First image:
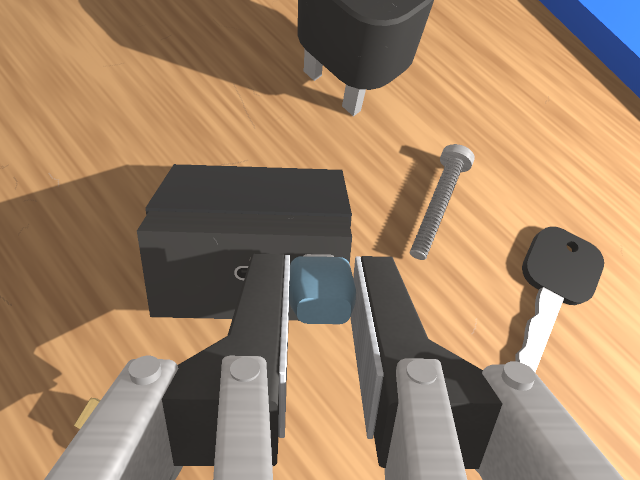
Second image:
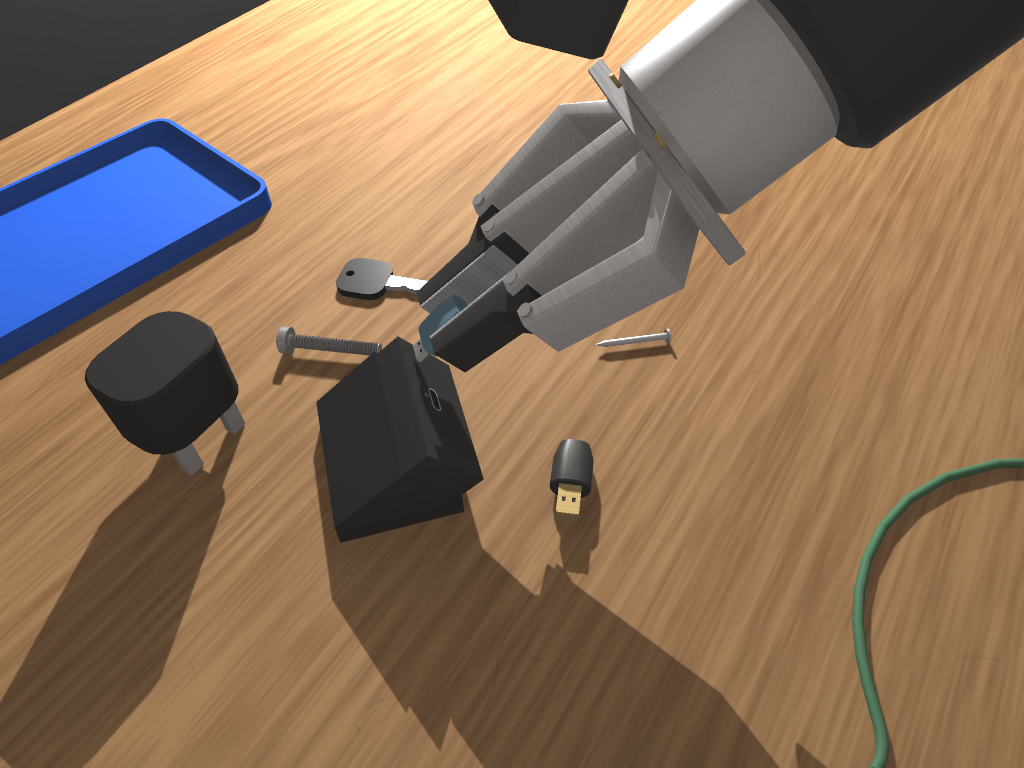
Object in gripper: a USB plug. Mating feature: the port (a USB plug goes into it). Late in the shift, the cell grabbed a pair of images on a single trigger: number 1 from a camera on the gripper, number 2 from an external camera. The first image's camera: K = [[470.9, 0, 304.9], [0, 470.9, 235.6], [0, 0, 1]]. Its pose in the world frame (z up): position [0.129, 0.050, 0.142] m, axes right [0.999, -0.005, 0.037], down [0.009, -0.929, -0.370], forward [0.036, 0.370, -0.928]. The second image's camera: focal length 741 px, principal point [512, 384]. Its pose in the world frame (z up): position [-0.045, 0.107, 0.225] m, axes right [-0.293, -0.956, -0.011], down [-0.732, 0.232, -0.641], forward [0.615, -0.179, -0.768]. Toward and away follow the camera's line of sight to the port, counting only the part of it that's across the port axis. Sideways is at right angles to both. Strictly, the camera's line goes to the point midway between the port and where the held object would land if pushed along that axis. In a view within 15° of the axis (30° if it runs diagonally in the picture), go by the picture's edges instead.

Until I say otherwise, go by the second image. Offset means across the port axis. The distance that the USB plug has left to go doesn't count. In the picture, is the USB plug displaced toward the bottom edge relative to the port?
No
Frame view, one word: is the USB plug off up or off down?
up
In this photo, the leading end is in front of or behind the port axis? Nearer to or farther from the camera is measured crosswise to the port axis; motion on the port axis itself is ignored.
Behind
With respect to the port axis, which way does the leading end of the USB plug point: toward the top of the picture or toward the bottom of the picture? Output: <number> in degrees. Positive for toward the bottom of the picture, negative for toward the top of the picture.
5
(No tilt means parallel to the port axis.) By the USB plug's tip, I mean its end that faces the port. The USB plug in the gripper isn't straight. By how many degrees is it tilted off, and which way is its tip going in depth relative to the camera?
5°, tip away from the camera
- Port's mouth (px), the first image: [253, 273]
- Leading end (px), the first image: [318, 258]
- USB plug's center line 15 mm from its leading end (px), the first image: [321, 286]
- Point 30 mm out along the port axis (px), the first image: [241, 352]
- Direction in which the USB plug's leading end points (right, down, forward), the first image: [-0.02, -0.38, 0.93]
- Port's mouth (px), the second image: [434, 399]
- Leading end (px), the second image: [417, 354]
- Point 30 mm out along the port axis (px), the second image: [497, 349]
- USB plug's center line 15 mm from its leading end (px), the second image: [442, 327]
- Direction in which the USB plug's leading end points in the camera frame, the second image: [-0.66, 0.61, 0.44]
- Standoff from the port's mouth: 2 mm
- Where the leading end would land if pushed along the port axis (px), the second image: [412, 358]
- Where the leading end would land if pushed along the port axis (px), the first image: [318, 253]
